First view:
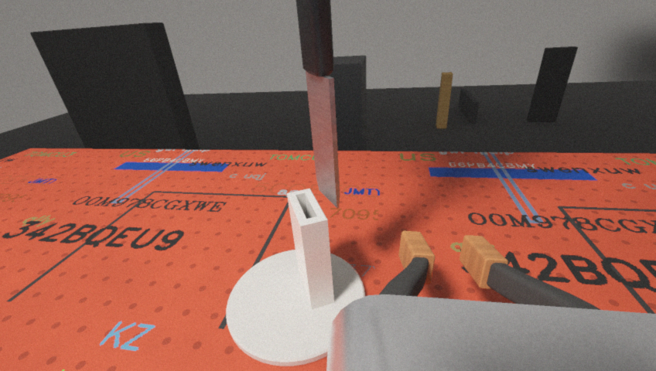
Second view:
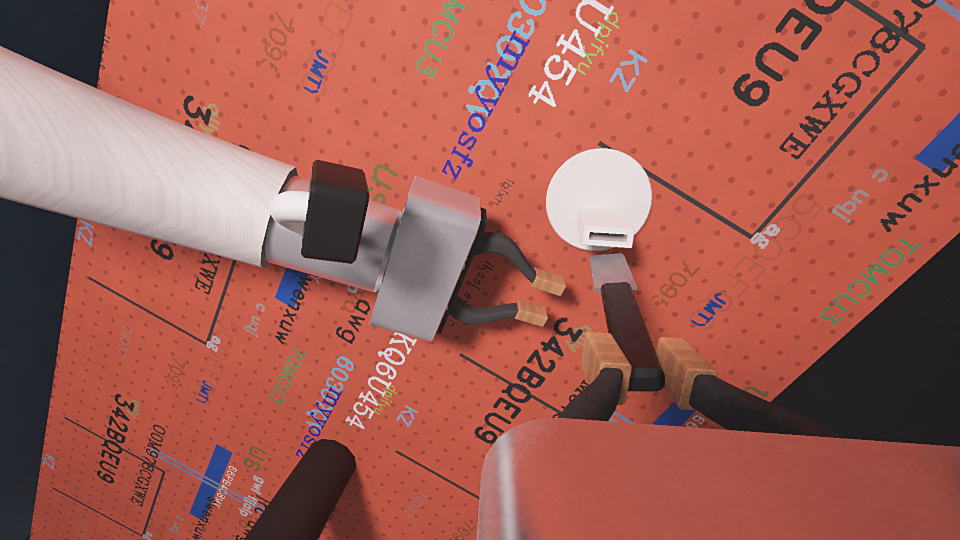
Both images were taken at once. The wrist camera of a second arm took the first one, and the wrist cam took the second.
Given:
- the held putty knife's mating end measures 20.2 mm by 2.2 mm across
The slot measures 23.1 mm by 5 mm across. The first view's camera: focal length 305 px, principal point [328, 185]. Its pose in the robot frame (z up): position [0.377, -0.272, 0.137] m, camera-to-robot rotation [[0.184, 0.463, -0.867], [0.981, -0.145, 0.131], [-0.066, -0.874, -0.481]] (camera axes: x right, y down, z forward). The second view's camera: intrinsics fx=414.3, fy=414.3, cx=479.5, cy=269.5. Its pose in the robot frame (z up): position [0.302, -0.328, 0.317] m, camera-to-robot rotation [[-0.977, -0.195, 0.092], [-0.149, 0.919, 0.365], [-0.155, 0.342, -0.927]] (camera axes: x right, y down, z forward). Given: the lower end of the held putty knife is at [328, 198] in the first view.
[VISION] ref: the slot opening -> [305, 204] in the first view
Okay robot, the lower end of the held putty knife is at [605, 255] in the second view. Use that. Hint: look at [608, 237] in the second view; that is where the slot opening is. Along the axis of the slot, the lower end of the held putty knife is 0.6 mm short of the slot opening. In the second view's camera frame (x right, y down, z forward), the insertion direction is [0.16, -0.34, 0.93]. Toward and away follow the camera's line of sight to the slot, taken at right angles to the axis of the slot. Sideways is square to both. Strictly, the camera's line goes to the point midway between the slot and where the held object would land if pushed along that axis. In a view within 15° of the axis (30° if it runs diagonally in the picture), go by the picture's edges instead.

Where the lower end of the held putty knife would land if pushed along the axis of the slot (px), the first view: [328, 199]

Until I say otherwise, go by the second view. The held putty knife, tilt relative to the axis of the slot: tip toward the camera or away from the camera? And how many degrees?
Away, 2°

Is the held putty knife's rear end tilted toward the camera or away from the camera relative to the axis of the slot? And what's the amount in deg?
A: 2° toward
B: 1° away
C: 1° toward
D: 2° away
A
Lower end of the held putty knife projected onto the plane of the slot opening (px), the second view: [605, 254]

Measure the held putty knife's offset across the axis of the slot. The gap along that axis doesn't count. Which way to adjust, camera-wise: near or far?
Near.

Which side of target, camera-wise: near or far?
Far.
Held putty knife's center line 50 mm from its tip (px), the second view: [613, 283]
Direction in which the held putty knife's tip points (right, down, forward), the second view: [0.20, -0.32, 0.92]

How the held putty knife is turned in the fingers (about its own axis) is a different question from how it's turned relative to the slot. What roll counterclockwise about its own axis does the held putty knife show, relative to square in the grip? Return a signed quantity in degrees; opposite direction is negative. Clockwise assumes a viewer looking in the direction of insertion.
+12
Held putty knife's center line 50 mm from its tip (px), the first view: [320, 96]

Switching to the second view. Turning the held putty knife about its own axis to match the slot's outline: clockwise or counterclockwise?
Clockwise

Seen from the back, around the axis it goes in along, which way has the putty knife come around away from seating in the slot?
Counterclockwise
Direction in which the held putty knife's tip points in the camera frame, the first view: [0.07, 0.85, 0.52]
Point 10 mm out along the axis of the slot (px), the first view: [303, 186]
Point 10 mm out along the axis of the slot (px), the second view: [610, 241]

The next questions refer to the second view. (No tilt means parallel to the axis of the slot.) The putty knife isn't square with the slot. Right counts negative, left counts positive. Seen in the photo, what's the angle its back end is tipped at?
2°

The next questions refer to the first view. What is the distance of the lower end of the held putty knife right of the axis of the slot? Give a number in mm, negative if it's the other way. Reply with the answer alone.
+11.4

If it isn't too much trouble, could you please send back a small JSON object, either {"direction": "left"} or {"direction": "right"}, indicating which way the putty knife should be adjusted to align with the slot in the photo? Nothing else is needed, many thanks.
{"direction": "left"}
